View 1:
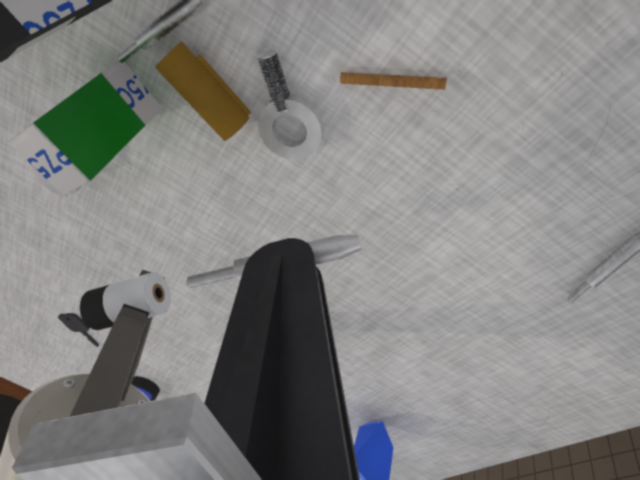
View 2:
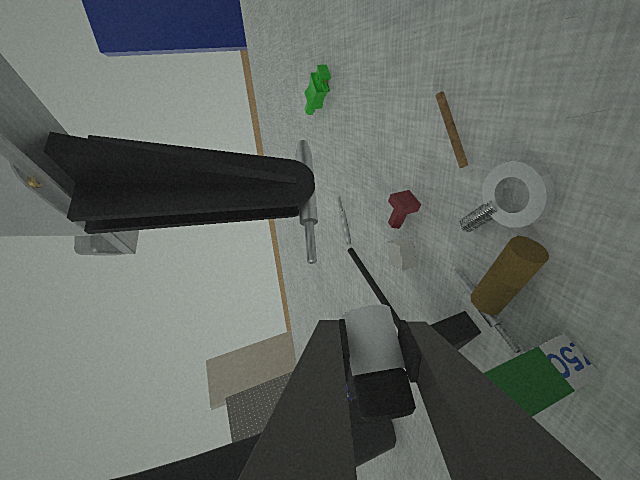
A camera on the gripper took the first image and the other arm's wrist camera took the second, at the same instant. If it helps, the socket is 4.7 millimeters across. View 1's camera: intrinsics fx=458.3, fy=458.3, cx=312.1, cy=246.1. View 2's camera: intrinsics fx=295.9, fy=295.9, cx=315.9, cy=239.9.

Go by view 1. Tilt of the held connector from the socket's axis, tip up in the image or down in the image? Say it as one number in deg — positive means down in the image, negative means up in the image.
-2
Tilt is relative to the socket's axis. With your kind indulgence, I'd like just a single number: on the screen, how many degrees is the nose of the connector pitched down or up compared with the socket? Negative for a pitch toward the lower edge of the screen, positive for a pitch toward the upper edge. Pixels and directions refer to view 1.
+2°
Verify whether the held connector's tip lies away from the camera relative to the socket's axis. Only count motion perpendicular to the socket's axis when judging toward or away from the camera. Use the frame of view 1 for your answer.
no
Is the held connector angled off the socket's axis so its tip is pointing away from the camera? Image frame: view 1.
no
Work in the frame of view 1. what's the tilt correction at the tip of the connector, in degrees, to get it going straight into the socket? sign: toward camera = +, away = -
-5°
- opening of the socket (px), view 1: [158, 293]
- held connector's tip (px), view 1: [188, 282]
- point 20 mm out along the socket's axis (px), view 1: [203, 280]
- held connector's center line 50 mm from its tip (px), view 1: [330, 248]
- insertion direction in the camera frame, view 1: [-0.93, 0.25, 0.25]
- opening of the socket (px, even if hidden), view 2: [365, 311]
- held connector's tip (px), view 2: [312, 262]
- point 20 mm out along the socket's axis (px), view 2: [353, 257]
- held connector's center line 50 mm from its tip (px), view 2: [303, 160]
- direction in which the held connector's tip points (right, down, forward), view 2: [0.08, 0.92, -0.37]
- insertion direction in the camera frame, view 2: [0.15, 0.89, -0.43]
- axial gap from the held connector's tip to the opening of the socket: 23.8 mm
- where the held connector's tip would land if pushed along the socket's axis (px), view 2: [321, 322]
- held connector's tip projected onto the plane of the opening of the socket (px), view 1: [129, 298]
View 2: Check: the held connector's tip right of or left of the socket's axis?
left
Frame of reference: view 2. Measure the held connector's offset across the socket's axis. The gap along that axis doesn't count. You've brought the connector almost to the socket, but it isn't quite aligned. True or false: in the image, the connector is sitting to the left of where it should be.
True
